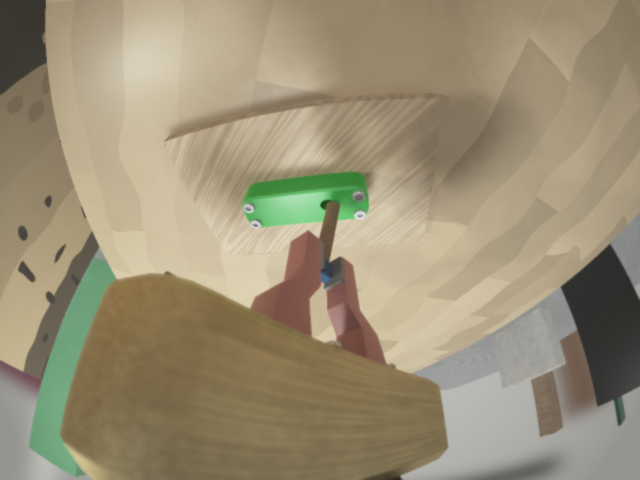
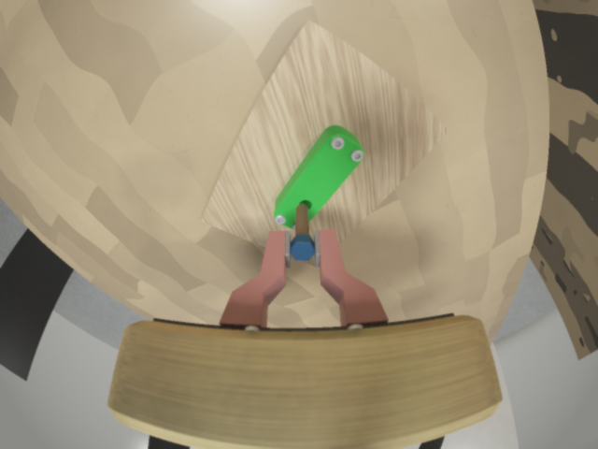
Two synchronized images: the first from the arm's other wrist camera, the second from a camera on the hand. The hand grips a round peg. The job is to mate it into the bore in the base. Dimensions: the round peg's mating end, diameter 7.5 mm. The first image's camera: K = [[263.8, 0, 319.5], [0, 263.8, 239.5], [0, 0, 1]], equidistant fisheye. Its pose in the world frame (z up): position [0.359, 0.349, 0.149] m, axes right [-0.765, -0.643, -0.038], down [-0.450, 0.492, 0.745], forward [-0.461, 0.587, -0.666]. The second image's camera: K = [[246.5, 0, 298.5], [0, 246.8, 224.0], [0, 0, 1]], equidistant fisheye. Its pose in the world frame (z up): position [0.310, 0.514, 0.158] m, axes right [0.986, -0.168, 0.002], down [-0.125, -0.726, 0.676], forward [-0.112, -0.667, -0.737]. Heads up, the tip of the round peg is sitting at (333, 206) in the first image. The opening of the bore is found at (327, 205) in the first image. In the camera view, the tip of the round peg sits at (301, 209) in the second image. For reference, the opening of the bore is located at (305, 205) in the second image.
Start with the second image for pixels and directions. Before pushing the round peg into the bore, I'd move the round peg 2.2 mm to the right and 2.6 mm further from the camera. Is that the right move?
Not yet. That move goes the wrong way. Tilt the round peg's rear end 12° further from the camera, pivoting on its tip. Shift the round peg 2.2 mm to the right and 2.6 mm nearer to the camera. Then guide it straight in.
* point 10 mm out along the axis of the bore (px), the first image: (326, 217)
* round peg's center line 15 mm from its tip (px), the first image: (328, 227)
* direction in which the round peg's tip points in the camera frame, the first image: [0.19, -0.82, 0.55]
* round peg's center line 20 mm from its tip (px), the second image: (302, 226)
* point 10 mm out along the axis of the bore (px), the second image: (305, 215)
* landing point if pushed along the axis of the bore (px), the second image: (301, 208)
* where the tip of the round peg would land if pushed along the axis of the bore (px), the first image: (333, 205)

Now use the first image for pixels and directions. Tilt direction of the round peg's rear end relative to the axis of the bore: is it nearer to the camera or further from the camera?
further
